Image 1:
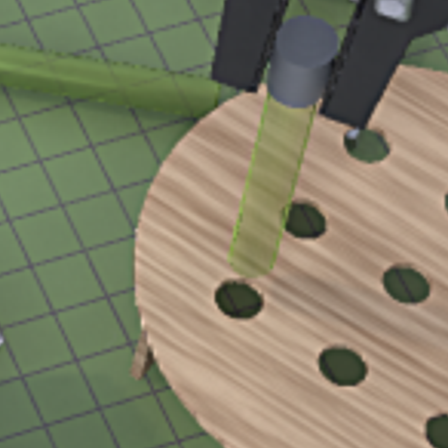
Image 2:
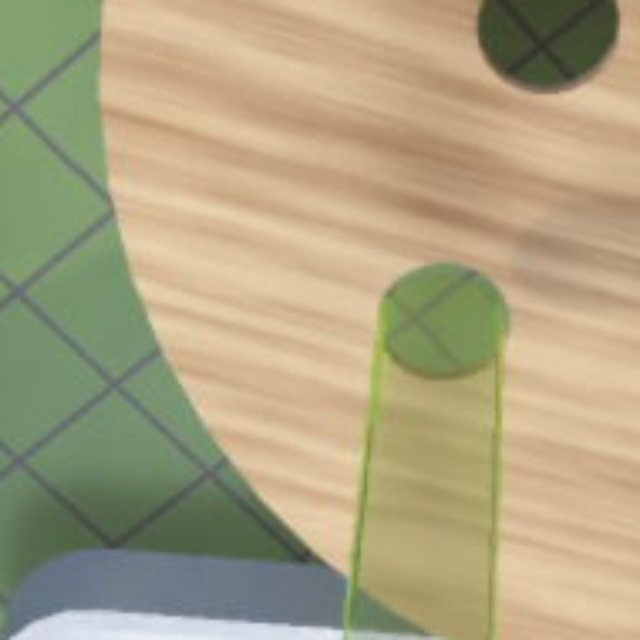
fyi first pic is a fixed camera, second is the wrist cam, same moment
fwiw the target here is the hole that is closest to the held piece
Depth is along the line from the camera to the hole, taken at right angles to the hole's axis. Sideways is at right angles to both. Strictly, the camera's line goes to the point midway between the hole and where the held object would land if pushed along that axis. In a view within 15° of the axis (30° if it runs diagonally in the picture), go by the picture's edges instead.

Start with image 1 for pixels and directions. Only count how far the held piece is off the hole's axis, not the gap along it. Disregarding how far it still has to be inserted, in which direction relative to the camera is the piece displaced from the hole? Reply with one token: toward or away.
away
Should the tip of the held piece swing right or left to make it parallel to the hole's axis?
left
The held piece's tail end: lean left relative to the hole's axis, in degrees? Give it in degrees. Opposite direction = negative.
2.3
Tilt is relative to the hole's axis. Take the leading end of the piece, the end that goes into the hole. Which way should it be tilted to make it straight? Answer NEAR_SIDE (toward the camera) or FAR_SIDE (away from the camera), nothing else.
NEAR_SIDE
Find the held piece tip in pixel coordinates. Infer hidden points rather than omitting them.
[251, 260]
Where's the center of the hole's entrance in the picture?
[239, 298]
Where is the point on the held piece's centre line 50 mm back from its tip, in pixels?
[282, 139]
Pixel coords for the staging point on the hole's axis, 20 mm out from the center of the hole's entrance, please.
[255, 251]
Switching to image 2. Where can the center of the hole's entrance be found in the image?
[443, 323]
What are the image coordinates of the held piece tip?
[440, 322]
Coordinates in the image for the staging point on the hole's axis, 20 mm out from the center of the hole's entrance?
[444, 438]
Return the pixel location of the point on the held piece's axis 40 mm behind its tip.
[420, 613]
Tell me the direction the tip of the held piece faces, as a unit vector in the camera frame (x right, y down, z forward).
[0.06, -0.58, 0.81]
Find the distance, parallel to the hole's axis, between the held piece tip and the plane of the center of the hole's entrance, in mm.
9.1 mm
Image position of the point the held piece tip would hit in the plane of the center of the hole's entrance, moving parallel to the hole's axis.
[440, 273]
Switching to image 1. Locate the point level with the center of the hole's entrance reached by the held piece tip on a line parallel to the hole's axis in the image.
[243, 281]
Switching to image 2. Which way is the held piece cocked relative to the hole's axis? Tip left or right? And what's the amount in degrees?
right, 2.3 degrees
